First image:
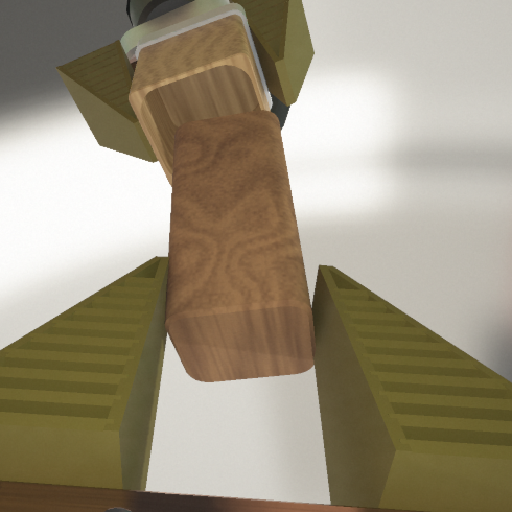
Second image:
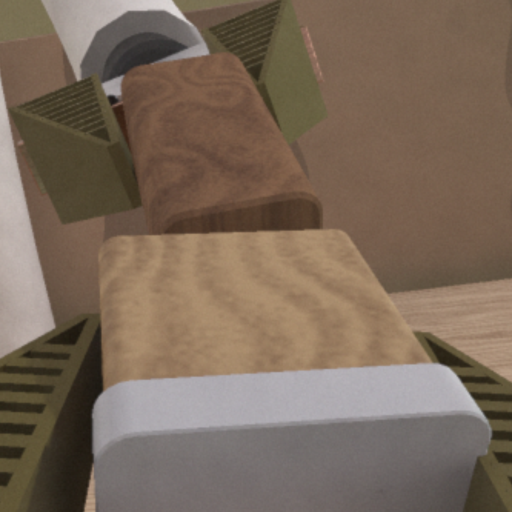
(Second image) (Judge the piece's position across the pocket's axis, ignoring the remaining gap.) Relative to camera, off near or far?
Near

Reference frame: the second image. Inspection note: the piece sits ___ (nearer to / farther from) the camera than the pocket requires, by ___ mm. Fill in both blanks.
Nearer to, 0.8 mm

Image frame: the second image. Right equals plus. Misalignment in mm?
7.7 mm

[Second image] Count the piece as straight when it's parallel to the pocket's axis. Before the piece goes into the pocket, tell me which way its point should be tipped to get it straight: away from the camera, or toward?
Toward

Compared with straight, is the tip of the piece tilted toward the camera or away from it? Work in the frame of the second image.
The tip is tilted 8° away from the camera.

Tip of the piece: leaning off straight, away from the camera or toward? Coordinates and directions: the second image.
Away
